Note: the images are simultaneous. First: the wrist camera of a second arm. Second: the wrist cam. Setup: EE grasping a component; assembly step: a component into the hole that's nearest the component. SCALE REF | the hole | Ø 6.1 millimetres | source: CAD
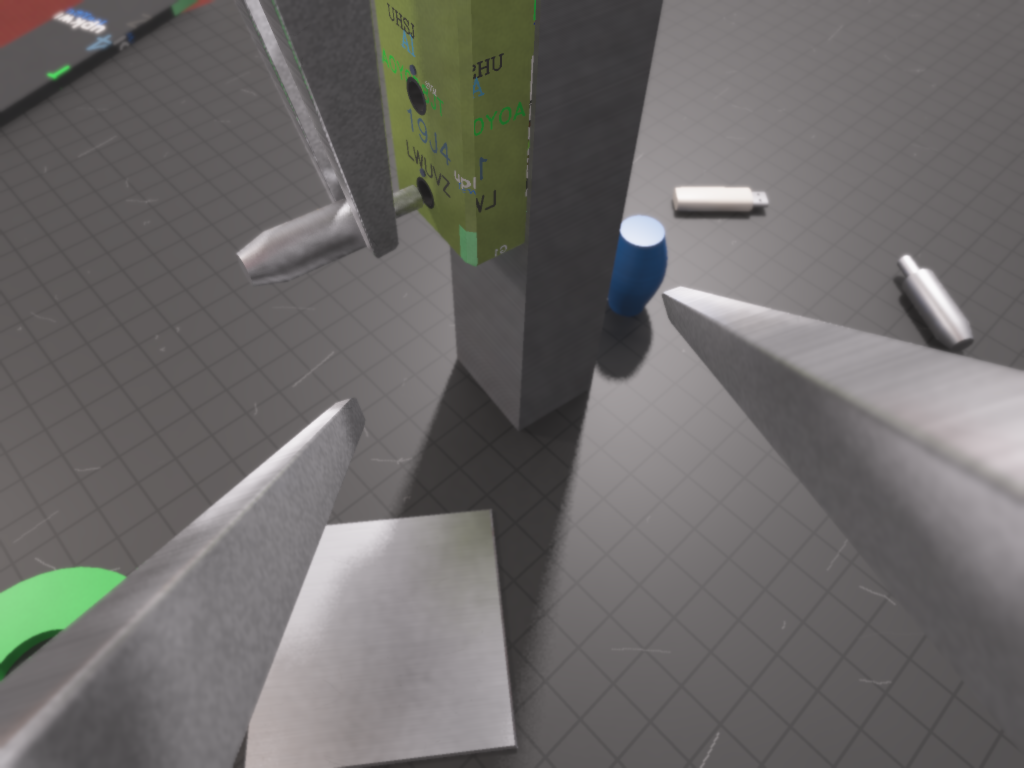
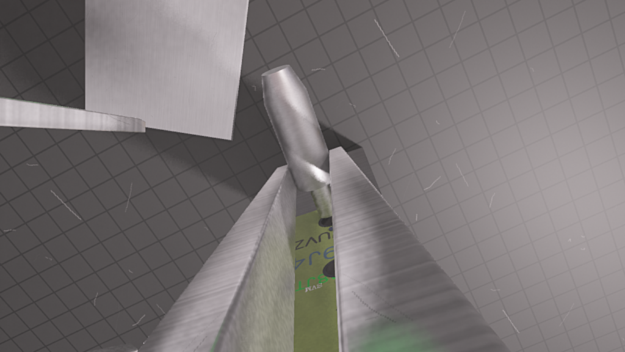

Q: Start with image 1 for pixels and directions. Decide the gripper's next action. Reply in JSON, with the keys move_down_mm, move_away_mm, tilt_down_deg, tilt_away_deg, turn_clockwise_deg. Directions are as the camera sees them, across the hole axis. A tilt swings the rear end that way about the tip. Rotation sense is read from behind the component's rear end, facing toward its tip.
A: {"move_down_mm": 0.0, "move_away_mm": 0.1, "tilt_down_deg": 0, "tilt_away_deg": 0, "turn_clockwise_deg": 0}
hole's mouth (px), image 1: (425, 192)
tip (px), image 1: (419, 195)
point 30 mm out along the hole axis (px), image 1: (307, 243)
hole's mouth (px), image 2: (331, 219)
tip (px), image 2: (329, 215)
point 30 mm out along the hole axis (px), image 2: (295, 122)
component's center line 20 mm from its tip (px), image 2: (305, 151)
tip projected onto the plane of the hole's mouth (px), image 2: (331, 219)
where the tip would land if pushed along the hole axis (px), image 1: (425, 192)
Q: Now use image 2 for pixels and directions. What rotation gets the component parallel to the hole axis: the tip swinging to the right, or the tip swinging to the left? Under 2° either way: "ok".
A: ok
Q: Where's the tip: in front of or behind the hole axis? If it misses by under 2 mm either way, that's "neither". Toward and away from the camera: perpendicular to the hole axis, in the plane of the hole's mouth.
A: neither
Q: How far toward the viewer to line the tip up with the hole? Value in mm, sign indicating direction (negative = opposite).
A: -0.1
